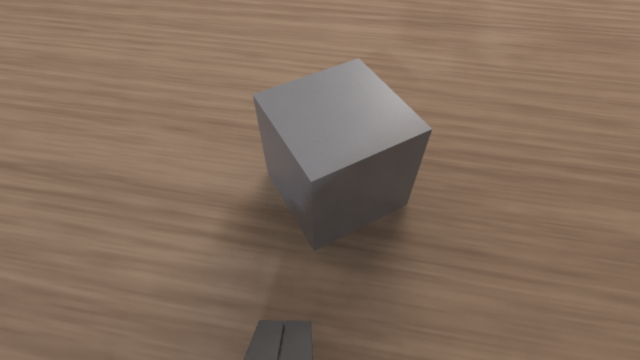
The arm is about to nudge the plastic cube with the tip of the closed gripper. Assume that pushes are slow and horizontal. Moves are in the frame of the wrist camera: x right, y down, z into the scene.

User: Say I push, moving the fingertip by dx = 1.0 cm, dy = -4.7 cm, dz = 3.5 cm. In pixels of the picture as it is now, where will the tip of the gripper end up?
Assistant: (323, 179)

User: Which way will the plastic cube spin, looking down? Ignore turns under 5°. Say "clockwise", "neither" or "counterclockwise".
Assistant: clockwise
